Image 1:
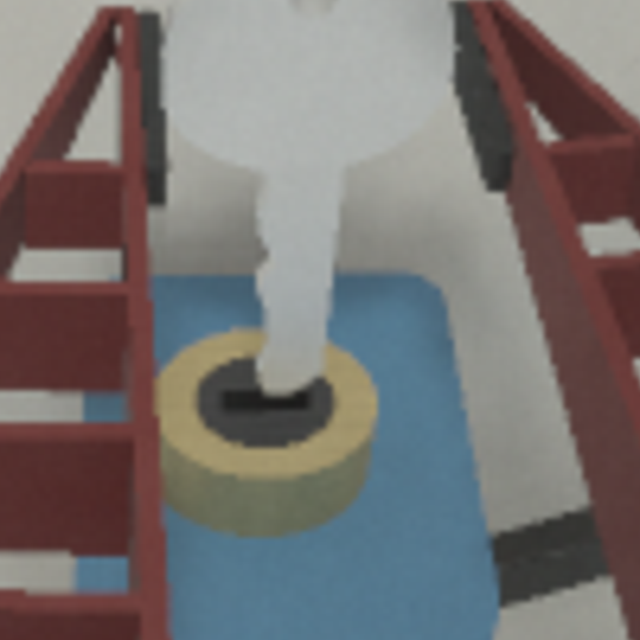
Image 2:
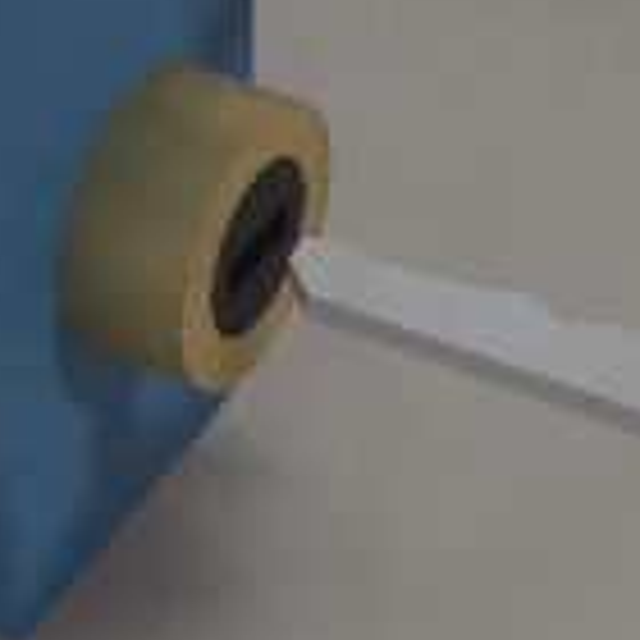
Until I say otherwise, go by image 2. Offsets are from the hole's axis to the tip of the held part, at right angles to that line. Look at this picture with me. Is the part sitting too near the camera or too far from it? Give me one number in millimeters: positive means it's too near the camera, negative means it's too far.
+1 mm
